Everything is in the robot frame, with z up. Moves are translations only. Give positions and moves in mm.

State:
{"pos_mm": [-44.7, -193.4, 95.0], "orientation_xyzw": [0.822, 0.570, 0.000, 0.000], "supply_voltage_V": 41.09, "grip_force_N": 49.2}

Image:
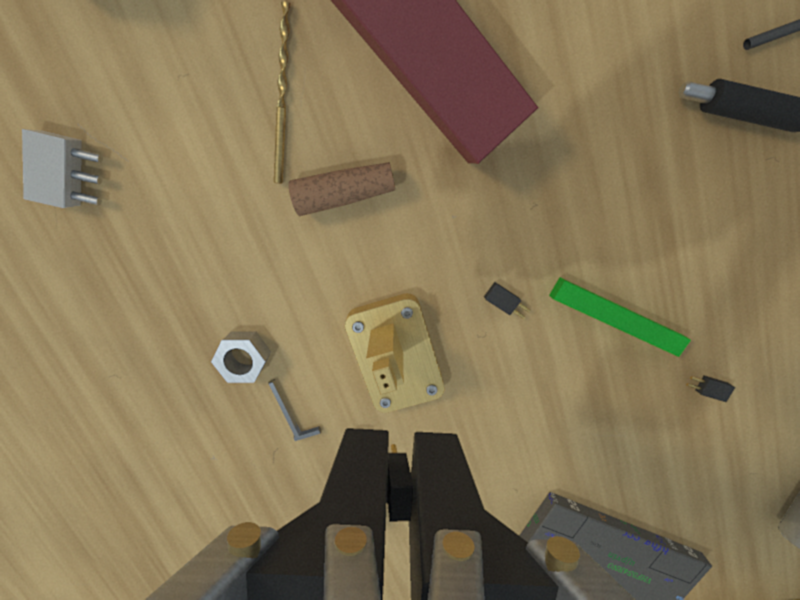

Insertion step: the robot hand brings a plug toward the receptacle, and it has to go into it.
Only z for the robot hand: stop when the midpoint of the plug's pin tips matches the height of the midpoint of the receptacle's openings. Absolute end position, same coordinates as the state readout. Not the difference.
[-44.7, -193.4, 52.3]
